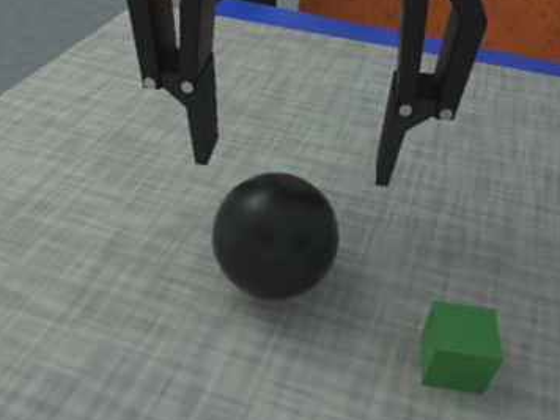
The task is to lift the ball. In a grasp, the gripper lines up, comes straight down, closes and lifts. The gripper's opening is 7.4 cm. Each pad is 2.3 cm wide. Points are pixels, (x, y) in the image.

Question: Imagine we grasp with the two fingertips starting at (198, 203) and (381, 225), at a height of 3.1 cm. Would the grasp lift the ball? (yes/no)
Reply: yes
